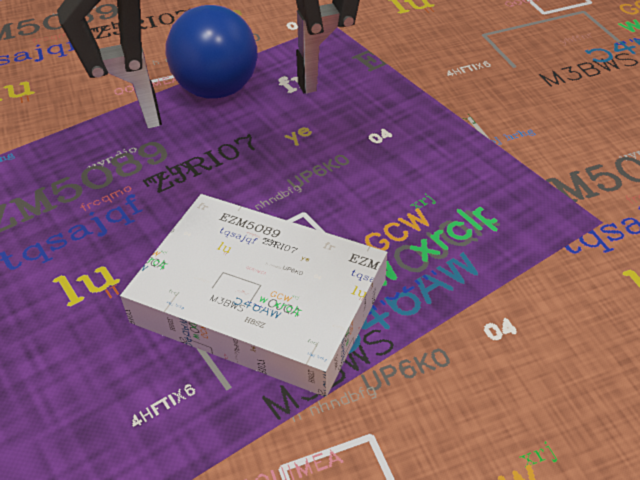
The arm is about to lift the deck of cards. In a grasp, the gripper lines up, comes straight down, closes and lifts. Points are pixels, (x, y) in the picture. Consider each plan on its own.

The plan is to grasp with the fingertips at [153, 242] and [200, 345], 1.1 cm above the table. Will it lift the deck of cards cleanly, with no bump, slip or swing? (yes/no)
no

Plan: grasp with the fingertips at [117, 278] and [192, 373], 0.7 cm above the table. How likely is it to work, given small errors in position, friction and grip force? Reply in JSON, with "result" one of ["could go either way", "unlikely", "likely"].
{"result": "unlikely"}

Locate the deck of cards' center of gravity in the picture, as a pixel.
[258, 287]
